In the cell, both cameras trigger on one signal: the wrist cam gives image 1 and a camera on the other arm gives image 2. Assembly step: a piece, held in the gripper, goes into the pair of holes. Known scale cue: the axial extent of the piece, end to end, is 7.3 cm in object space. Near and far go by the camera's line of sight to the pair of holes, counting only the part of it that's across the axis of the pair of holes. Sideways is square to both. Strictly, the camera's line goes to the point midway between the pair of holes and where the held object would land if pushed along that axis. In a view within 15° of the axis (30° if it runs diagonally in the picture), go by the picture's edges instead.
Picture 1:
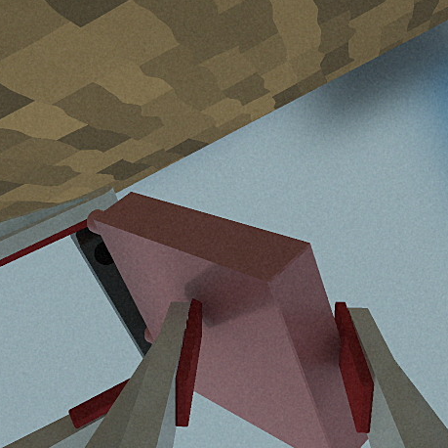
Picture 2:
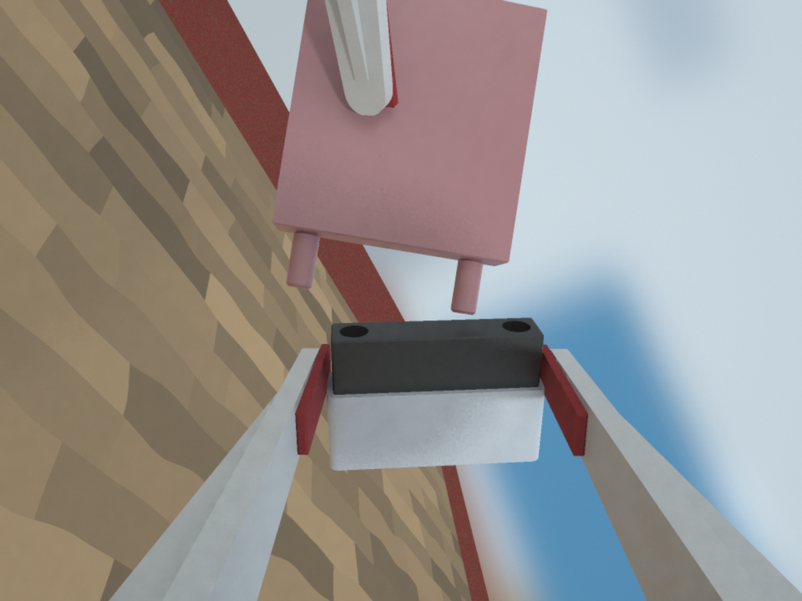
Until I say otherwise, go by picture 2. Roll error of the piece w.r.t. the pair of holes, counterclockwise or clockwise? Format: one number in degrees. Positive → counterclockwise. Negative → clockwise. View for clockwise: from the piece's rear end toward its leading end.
-1

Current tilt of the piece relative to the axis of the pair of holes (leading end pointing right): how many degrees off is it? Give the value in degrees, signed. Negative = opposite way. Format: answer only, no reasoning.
-8

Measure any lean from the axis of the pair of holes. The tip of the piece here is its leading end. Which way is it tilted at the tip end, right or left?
left

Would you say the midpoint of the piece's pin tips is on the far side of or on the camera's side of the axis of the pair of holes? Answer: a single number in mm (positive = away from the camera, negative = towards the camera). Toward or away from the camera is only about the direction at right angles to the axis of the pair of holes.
-0.3

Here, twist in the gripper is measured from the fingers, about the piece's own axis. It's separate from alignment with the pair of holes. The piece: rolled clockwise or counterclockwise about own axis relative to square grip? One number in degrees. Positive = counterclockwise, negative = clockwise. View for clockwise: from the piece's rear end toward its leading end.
27

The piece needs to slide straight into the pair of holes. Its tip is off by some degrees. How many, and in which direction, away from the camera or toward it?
23 degrees, toward the camera.

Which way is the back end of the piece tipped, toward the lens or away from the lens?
Away from the lens

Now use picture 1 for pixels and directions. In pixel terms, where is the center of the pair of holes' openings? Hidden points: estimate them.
x=139, y=309

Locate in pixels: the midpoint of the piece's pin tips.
x=125, y=278

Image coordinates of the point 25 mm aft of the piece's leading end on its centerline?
x=181, y=303

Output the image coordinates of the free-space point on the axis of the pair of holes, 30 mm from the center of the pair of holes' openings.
x=159, y=350

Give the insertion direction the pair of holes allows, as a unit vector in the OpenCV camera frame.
[-0.29, -0.29, 0.91]

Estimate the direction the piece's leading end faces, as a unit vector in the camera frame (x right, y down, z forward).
[-0.66, -0.23, 0.71]

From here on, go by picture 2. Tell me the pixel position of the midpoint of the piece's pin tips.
x=381, y=300

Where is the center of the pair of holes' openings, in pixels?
x=436, y=328

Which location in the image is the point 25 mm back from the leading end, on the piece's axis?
x=397, y=196

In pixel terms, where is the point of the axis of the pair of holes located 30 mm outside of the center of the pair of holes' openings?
x=439, y=206

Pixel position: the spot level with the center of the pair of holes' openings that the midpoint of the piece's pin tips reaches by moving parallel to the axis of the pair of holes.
x=381, y=328

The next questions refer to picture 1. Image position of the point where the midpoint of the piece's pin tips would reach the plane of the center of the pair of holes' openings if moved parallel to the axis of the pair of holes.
x=121, y=271

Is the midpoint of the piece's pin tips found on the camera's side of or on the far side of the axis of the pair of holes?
camera's side

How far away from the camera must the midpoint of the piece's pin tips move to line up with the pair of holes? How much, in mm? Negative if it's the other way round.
13.0
